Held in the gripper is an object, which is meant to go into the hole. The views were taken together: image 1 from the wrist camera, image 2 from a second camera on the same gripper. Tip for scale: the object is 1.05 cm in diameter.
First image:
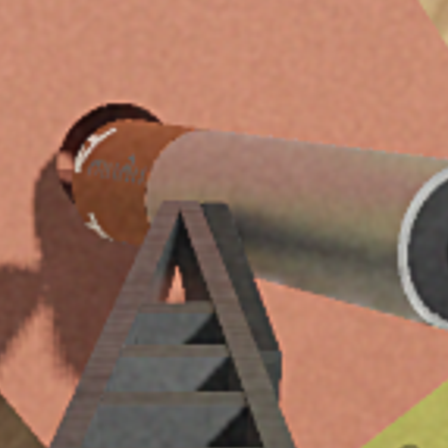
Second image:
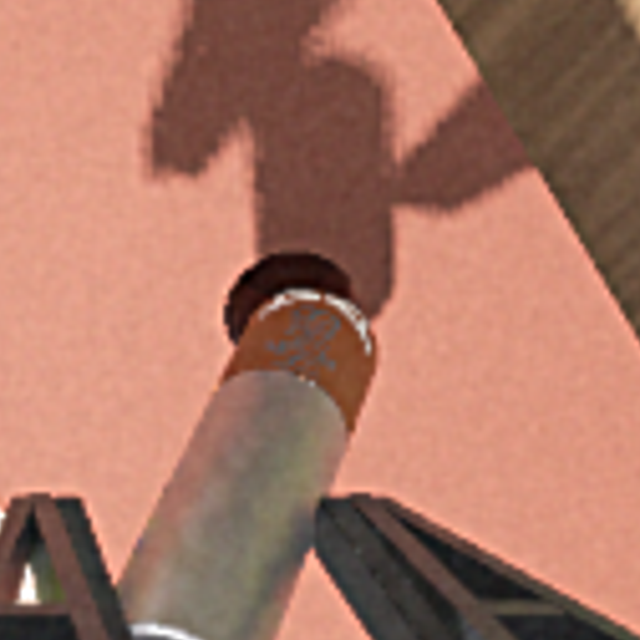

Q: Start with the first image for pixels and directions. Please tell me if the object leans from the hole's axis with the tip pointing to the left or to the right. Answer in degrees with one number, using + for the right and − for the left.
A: -14

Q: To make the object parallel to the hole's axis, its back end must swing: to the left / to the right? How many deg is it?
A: 14° left

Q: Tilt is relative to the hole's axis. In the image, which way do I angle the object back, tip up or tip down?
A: Tip up

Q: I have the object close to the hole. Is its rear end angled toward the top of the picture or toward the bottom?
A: Top

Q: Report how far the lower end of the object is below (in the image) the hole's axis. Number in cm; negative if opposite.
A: -0.01

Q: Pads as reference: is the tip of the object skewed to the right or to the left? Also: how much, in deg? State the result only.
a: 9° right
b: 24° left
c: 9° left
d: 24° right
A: b

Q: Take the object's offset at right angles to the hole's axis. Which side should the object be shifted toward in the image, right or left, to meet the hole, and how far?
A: Right, 1.2 mm

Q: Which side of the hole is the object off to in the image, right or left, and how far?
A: Left, 1.2 mm
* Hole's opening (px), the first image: [116, 161]
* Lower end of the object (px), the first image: [124, 179]
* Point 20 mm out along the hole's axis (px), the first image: [181, 221]
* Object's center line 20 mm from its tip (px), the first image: [253, 205]
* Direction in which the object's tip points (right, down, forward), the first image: [-0.41, -0.09, 0.91]
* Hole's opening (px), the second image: [291, 313]
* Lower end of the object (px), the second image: [310, 348]
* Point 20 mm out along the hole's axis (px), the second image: [304, 413]
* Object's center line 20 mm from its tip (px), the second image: [251, 483]
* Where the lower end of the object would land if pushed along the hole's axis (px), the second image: [305, 316]
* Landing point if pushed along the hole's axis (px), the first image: [103, 160]

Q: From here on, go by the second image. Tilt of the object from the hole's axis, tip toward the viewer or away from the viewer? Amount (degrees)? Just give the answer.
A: 4° toward

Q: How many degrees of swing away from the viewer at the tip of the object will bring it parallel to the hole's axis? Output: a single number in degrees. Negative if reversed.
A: 4

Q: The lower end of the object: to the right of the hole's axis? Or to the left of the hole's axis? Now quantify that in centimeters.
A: 0.11 cm right

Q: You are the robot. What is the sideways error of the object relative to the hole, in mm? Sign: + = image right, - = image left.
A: +1.1 mm
